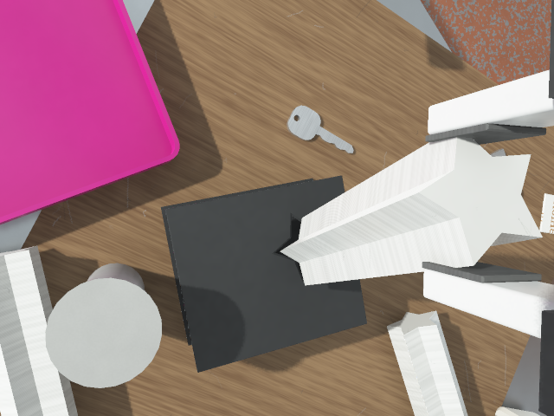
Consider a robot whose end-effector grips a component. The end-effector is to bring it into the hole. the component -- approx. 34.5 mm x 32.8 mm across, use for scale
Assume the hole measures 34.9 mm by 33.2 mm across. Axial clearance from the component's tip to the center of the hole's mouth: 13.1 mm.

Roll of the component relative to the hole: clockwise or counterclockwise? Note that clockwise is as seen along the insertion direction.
Clockwise

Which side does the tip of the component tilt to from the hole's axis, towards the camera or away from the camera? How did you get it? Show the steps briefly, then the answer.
Tip at (313, 251)
50 mm back along its center line: (351, 238)
If it were straight, that would be at (357, 264)
The difference has a component of 11.6 px towards the camera
At about 2.21 px/mm, that's 11.6 / 2.21 = 5.2 mm
Its rear end leans asin(5.2 / 50) = 6° that way, so its tip points away from the camera
=> Away

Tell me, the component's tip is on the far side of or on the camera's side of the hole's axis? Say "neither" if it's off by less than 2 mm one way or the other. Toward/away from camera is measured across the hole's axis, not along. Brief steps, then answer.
Tip at (313, 251), hole at (307, 245)
Gap along the axis ≈ 13.1 mm
Pushed straight in, it lands at (305, 248)
Its miss has a component of 1.5 px towards the camera
Scale that way ≈ 1.74 px/mm
Offset = 1.5 / 1.74 = 0.9 mm
=> neither

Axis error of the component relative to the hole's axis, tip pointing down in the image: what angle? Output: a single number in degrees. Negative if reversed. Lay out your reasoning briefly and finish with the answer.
Tip at (313, 251)
50 mm back along its center line: (351, 238)
If it were straight, that would be at (357, 264)
The difference has a component of 23.3 px up in the image
At about 2.43 px/mm, that's 23.3 / 2.43 = 9.6 mm
Its rear end leans asin(9.6 / 50) = 11° that way, so its tip points down in the image
=> 11

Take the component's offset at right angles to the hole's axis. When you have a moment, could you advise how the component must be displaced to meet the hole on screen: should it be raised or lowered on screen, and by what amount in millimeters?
Raised, 1.8 mm
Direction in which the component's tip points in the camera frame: [-0.23, 0.19, 0.95]
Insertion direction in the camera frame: [-0.28, -0.02, 0.96]
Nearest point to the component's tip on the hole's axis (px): (316, 248)
